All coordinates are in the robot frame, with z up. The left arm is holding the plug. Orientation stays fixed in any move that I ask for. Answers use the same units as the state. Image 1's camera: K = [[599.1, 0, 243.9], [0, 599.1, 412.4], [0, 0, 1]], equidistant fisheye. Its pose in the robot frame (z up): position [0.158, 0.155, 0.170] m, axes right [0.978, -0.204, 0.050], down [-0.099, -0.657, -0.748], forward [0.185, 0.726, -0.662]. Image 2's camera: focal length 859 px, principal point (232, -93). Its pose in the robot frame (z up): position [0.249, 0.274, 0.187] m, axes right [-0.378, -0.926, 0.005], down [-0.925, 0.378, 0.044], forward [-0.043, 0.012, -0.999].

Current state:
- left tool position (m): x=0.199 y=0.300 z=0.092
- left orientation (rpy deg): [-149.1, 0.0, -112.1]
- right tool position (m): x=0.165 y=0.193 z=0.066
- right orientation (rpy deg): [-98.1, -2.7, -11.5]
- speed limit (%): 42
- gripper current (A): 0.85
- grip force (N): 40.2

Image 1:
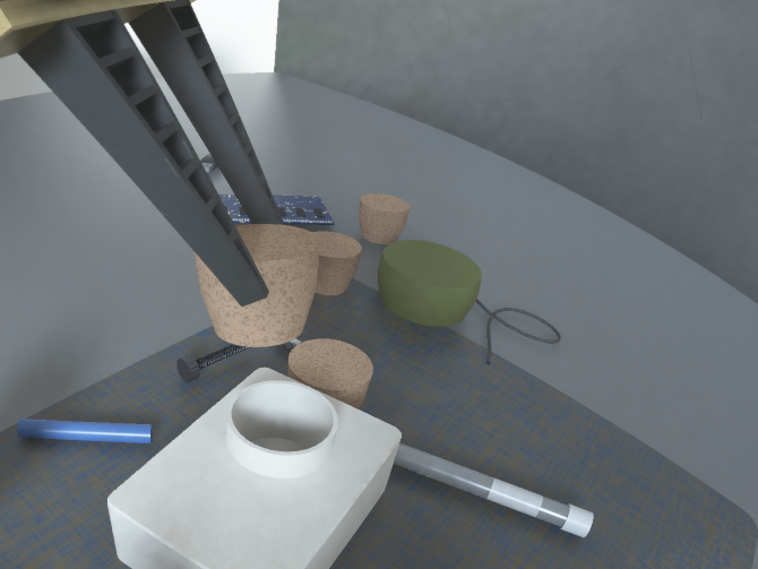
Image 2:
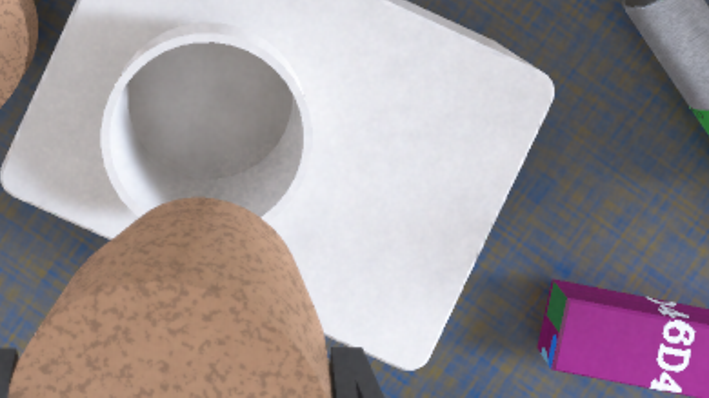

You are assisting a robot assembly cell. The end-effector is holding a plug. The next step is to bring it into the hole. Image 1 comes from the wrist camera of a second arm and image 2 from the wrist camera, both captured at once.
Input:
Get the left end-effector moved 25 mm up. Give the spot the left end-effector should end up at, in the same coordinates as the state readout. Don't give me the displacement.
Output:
x=0.199 y=0.300 z=0.117

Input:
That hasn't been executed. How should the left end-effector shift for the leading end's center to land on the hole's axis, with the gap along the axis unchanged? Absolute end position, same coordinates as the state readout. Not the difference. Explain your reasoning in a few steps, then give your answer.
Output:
Now at x=0.199 y=0.300 z=0.092
Move by x=0.009 y=-0.003 z=0.000
x: 0.199 + 0.009 = 0.208
y: 0.300 - 0.003 = 0.297
z: 0.092 + 0.000 = 0.092
Final answer: x=0.208 y=0.297 z=0.092
